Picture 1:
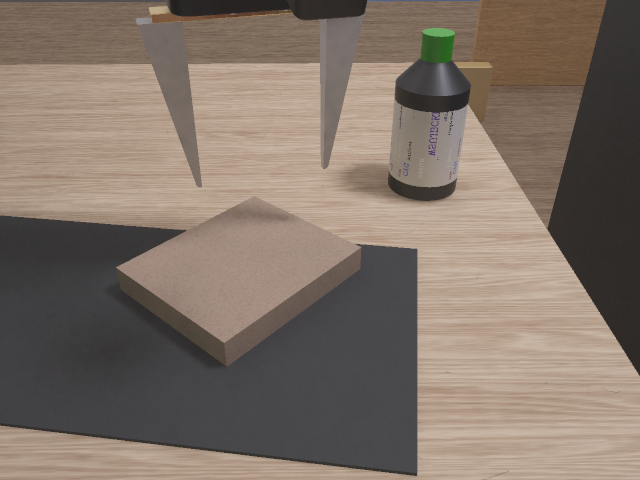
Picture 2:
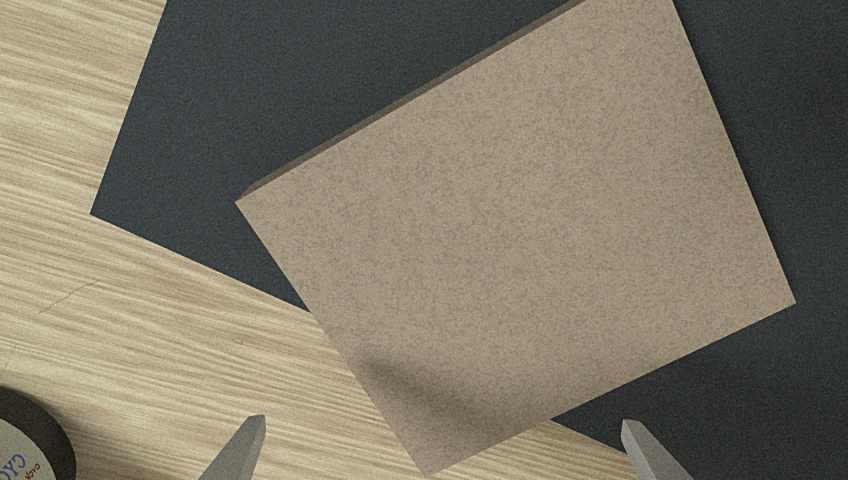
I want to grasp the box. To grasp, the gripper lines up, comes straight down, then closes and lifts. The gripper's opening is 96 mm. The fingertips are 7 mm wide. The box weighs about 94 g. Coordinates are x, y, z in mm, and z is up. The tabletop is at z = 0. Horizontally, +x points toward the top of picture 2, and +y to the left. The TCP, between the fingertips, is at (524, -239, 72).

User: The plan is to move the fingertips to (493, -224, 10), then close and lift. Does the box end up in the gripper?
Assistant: No.

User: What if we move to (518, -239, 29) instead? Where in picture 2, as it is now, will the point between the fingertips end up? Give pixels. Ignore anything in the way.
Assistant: (439, 363)

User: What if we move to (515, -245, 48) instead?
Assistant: (460, 405)

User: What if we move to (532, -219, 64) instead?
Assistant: (373, 386)

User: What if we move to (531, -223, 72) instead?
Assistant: (387, 404)

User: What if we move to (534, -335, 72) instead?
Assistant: (807, 392)

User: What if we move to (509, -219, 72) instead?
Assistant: (374, 475)
